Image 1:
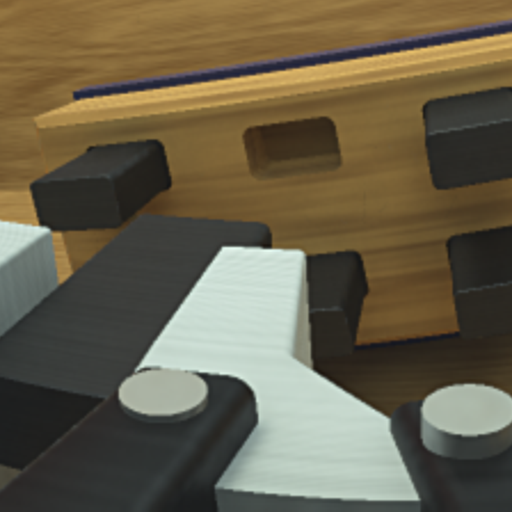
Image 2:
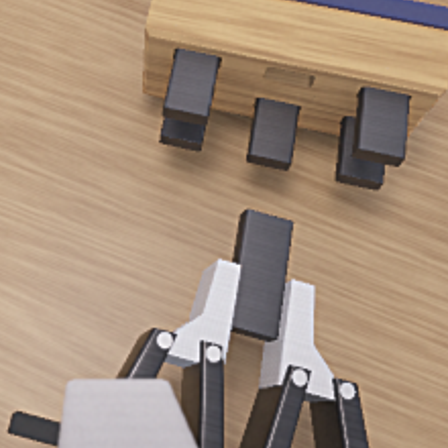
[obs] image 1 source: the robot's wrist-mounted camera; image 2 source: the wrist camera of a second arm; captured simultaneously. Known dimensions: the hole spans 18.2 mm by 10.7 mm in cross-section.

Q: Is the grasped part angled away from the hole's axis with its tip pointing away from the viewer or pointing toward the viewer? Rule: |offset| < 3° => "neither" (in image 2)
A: neither

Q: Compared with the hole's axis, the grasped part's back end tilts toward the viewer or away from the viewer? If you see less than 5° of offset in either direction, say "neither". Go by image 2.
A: neither

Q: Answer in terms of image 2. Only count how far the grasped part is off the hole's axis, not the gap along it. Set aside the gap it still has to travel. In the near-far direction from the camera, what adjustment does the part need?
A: Move it farther from the camera.

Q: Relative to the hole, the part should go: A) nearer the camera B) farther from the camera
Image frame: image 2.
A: B

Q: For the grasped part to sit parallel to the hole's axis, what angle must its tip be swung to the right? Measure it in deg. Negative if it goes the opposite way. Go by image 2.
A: 0

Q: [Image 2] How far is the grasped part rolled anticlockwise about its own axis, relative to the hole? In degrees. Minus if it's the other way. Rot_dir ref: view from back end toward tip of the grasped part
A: -10

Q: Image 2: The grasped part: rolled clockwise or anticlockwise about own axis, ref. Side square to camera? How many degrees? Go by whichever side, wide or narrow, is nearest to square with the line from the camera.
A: clockwise, 16°
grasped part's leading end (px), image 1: (204, 254)
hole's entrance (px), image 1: (291, 149)
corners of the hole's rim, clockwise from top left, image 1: (240, 128), (333, 114), (344, 169), (252, 181)
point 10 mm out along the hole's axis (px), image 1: (281, 163)
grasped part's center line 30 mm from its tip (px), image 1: (105, 382)
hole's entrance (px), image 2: (289, 77)
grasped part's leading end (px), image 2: (266, 218)
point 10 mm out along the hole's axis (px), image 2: (285, 101)
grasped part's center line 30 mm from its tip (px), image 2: (253, 306)
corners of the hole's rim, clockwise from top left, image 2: (267, 65), (316, 76), (310, 88), (262, 78)
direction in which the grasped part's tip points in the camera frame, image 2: [0.23, -0.86, 0.46]
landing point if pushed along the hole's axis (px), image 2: (288, 76)
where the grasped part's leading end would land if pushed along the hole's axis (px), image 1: (288, 145)
